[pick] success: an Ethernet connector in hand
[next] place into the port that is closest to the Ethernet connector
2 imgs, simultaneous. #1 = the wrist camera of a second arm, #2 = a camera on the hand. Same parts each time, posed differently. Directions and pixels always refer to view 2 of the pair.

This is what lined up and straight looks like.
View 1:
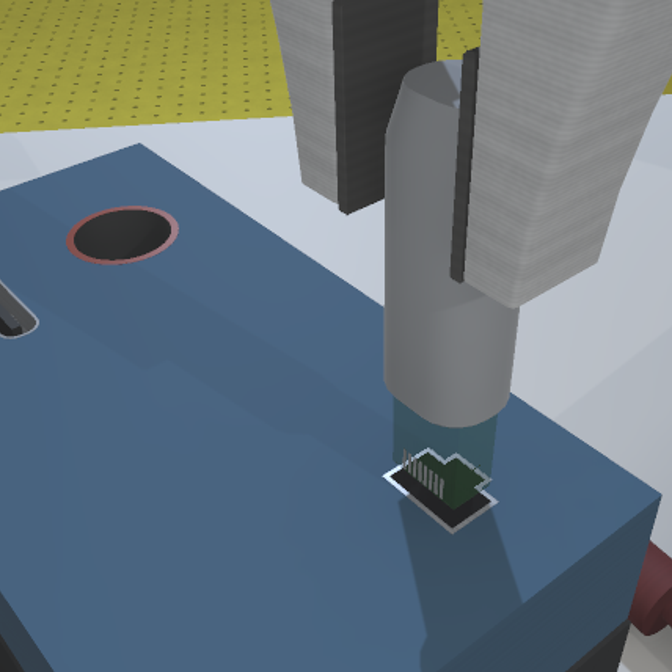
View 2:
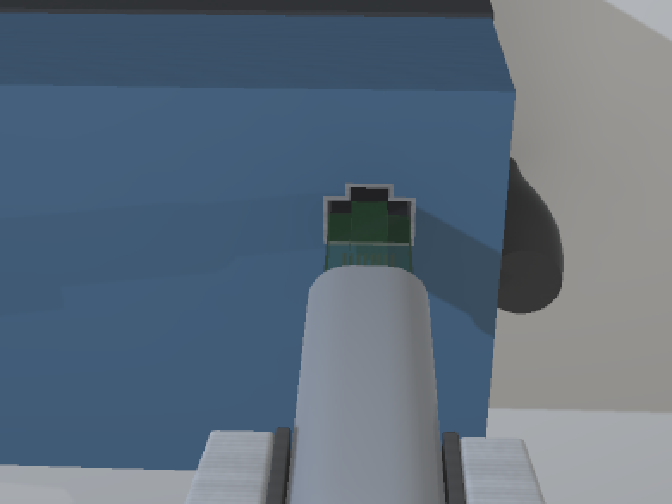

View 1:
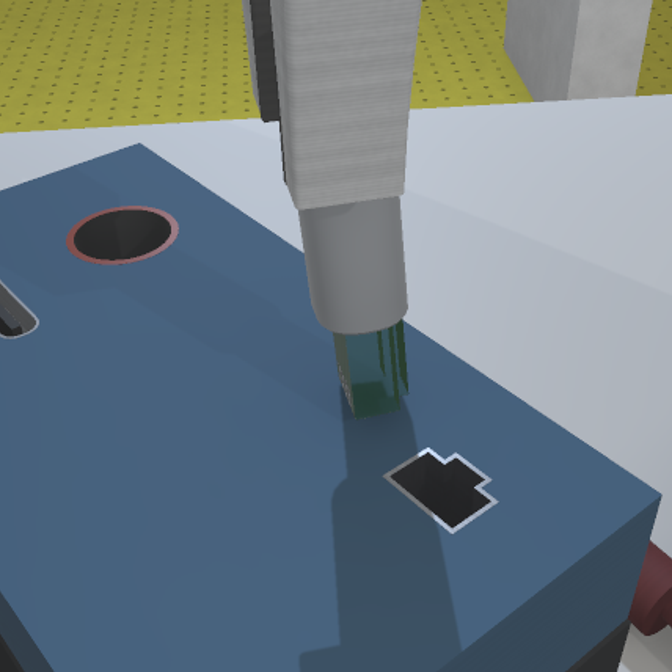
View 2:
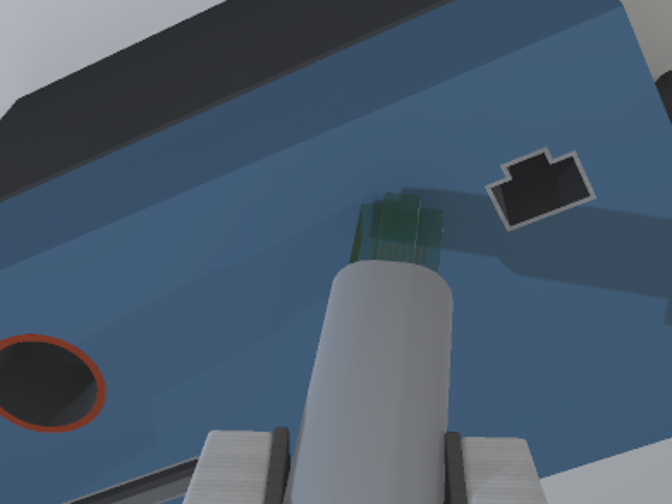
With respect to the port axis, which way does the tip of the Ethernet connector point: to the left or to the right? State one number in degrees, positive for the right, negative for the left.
7
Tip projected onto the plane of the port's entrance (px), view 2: (401, 218)
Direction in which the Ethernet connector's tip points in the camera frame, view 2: [0.14, -0.44, 0.89]
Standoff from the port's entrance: 0.001 m

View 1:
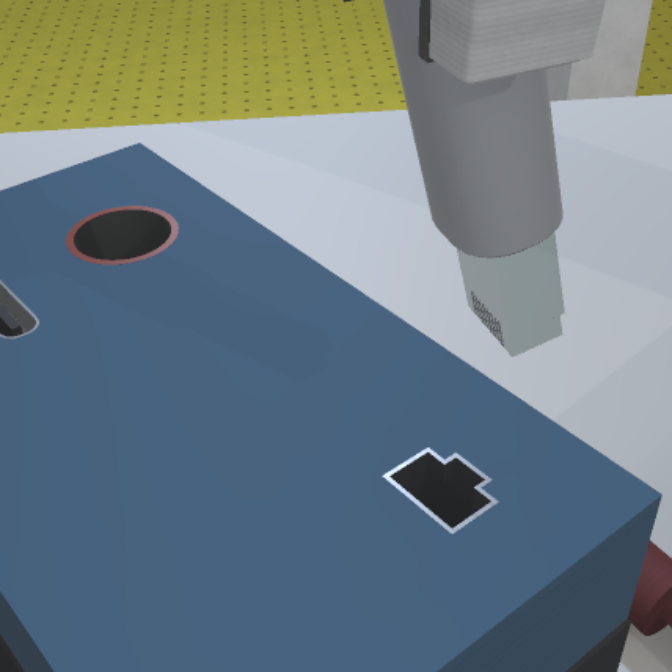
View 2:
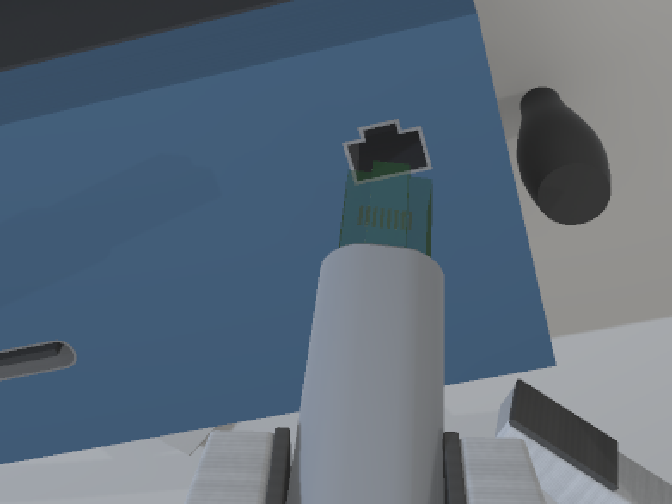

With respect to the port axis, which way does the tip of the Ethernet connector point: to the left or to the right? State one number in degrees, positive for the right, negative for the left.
4
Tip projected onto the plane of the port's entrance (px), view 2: (386, 107)
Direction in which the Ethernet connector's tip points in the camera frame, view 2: [0.09, -0.59, 0.80]
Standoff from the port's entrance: 0.025 m

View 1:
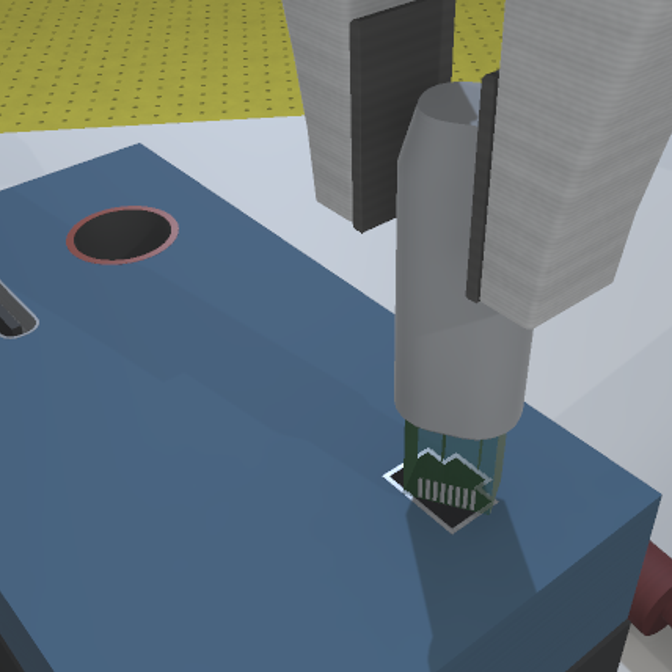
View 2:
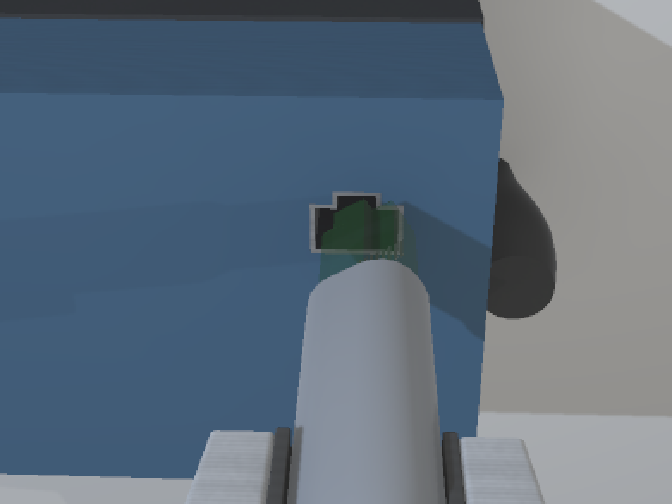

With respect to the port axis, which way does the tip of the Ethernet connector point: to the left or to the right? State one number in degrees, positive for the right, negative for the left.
0
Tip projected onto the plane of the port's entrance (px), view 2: (369, 227)
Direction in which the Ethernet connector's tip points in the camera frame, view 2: [0.03, -0.40, 0.91]
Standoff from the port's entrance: 0.001 m

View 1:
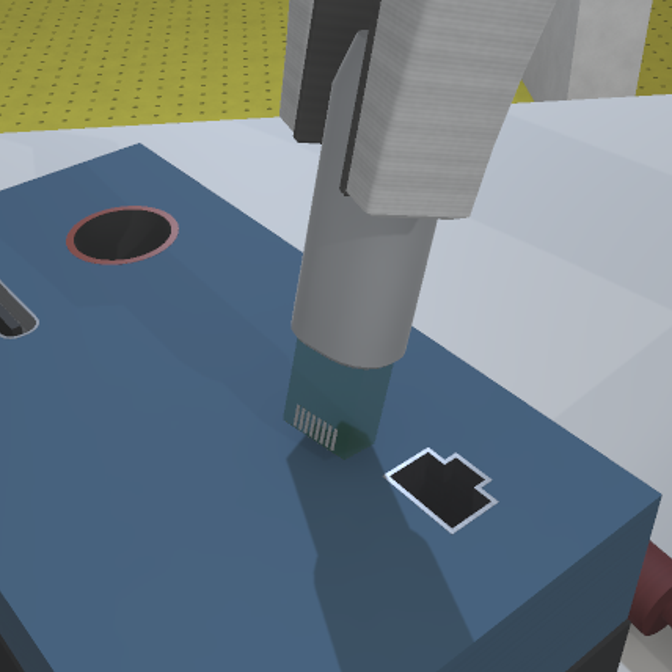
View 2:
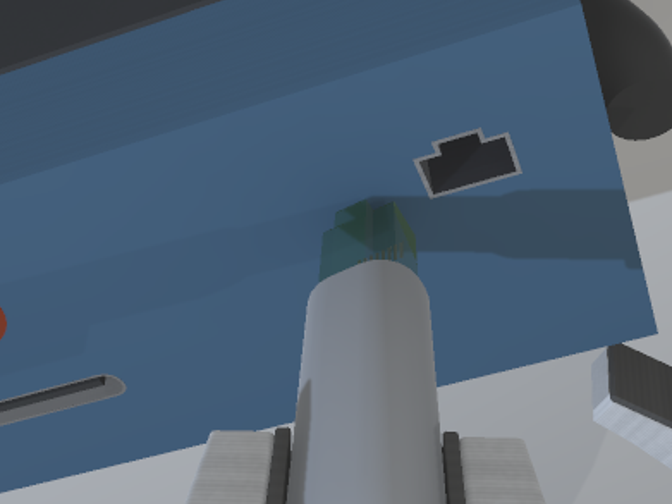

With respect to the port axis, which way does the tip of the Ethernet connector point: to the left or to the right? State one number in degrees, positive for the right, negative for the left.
3
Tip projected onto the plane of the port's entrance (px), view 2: (368, 223)
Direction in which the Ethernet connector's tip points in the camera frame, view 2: [0.03, -0.40, 0.92]
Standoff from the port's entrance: 0.002 m
